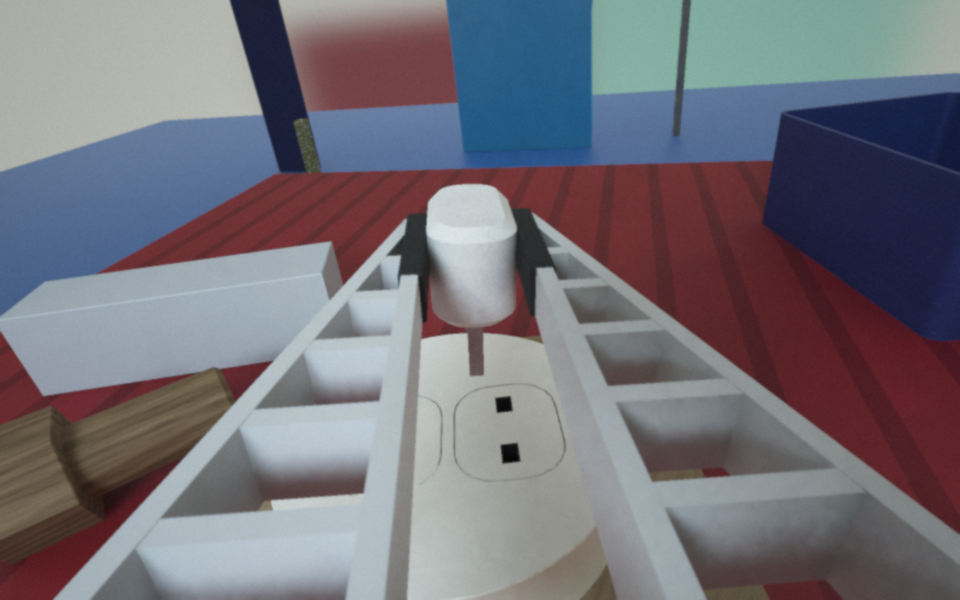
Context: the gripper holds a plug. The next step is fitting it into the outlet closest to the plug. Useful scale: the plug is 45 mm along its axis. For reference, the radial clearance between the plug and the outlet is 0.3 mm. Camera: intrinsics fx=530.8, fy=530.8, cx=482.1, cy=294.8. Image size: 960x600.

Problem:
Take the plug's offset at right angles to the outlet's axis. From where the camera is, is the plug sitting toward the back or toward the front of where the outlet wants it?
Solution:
back
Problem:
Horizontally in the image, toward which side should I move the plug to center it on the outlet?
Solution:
The right.
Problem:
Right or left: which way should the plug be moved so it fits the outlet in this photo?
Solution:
right
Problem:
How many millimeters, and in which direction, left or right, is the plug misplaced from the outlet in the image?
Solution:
7.2 mm, left
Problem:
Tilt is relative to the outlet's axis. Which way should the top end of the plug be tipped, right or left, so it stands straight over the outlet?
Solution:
It should be tipped left.
